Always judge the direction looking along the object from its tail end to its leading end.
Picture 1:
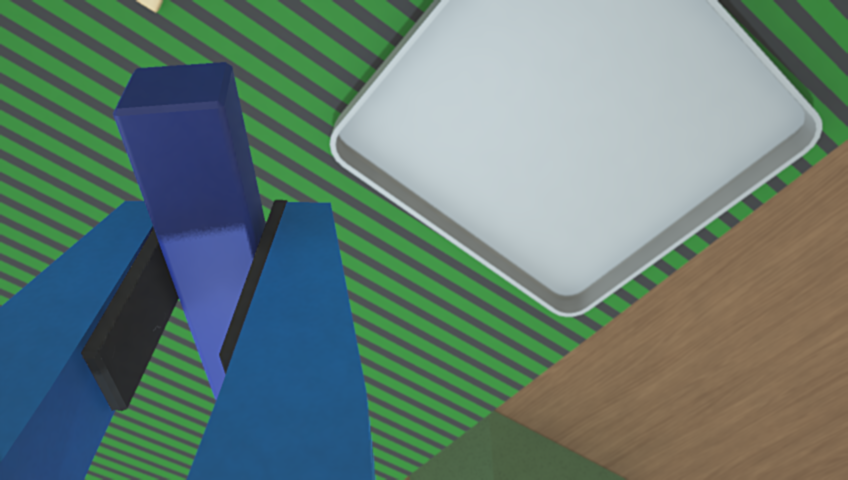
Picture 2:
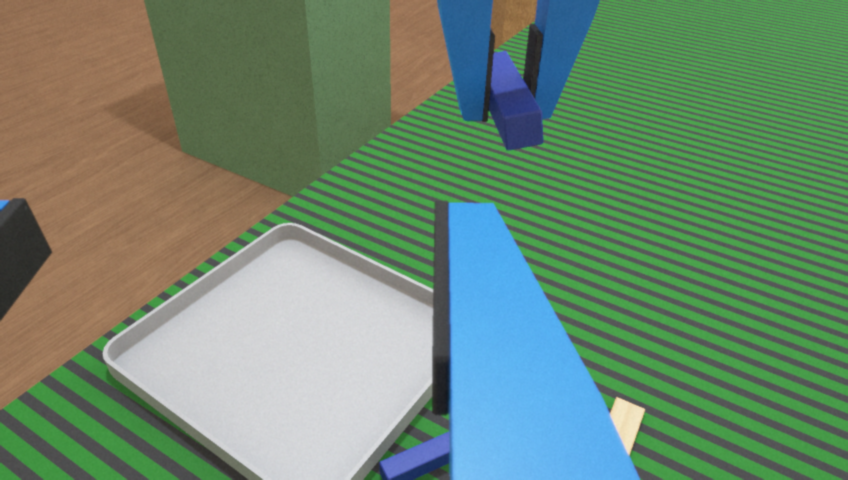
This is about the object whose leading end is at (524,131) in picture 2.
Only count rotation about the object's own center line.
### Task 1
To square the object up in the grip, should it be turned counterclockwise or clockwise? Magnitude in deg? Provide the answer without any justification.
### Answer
counterclockwise, 10°
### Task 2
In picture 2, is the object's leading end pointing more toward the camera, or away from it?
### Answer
toward
